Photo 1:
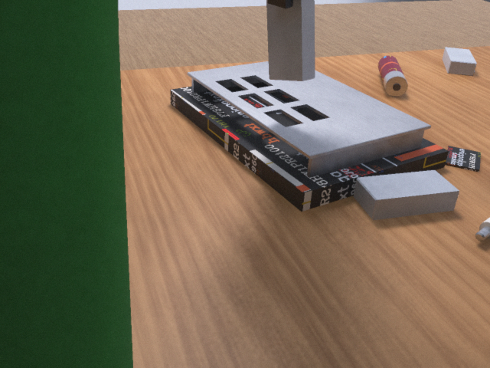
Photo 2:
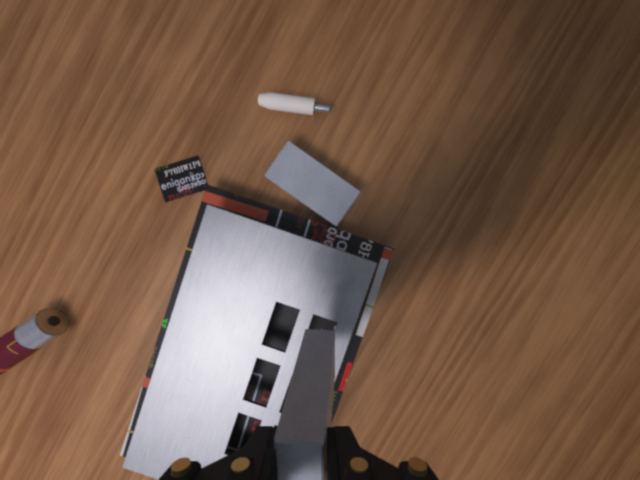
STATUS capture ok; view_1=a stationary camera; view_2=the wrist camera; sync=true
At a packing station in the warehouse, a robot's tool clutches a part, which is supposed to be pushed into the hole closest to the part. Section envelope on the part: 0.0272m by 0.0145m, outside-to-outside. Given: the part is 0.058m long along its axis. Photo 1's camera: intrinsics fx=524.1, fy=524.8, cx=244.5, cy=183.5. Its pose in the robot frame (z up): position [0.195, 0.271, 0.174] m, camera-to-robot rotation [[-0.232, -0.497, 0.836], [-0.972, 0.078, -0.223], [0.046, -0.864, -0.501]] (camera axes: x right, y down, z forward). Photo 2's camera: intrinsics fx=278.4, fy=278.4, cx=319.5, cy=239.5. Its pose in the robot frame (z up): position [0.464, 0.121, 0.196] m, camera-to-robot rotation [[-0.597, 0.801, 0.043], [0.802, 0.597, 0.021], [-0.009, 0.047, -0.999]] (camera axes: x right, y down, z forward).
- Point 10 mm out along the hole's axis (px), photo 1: (284, 104)
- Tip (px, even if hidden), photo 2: (320, 353)
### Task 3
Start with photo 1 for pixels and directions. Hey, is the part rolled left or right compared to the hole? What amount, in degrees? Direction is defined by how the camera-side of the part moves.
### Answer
Right, 18°
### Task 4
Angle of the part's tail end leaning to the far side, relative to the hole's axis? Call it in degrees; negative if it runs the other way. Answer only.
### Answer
12
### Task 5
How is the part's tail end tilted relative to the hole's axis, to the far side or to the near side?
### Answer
Far side
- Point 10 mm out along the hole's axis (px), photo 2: (317, 347)
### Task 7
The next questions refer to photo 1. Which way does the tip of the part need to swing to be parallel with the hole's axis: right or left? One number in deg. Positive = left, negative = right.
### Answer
7
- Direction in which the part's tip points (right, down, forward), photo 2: [0.11, -0.25, 0.96]
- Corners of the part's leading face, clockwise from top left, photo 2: (307, 329), (333, 331), (333, 376), (307, 374)
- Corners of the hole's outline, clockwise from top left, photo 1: (263, 112), (280, 109), (303, 123), (285, 127)
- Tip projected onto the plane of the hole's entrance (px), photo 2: (320, 330)
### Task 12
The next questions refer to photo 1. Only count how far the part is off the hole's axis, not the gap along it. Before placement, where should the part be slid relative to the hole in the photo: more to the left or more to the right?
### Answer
It should be slid more to the left.
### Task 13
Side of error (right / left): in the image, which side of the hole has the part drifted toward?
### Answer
Right
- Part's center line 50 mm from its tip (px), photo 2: (303, 453)
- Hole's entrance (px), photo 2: (317, 339)
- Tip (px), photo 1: (291, 79)
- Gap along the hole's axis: 29.9 mm
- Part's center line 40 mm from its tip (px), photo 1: (290, 16)
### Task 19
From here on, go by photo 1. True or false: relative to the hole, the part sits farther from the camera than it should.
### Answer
False
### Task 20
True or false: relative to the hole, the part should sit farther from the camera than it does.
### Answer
True
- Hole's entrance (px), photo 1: (283, 117)
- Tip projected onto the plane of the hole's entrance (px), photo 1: (287, 120)
